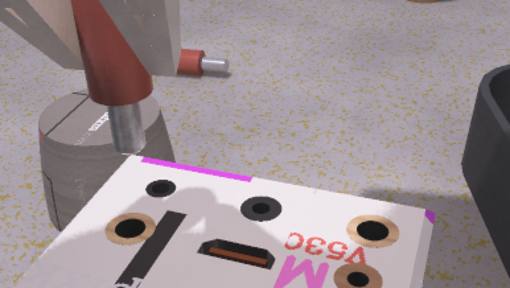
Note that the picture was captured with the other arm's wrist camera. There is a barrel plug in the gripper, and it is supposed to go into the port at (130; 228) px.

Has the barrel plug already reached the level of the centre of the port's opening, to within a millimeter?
no
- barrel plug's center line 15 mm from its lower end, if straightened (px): [118, 67]
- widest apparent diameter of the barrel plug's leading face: 23 px
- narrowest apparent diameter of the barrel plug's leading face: 12 px

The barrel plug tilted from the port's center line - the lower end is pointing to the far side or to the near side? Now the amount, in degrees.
0°
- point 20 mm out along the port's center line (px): [115, 141]

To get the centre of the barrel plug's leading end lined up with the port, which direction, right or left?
left
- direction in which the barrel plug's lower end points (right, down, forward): [0.04, 0.79, 0.61]
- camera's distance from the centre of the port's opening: 12.6 cm
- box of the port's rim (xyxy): [114, 218, 145, 238]
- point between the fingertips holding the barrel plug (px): [121, 60]
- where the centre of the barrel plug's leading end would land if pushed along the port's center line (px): [144, 242]
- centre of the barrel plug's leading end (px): [130, 148]

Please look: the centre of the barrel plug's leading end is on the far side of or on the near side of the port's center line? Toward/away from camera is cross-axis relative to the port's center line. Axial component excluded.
near side
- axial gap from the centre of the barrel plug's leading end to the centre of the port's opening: 21.2 mm
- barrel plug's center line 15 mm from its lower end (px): [117, 67]
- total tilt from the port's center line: 0°
